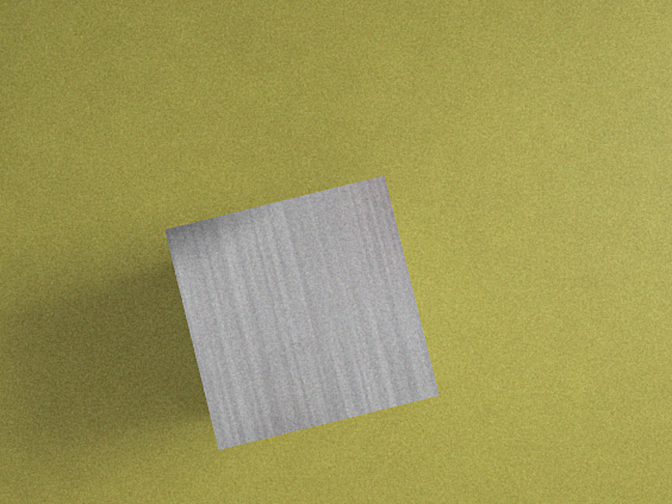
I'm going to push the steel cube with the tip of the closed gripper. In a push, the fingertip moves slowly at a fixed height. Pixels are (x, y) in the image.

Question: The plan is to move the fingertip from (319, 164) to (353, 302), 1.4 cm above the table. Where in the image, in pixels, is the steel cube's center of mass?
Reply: (303, 312)

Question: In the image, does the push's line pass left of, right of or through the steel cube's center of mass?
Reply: Right of it

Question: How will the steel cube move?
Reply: It slides, and turns clockwise by about 35° (seen from above).
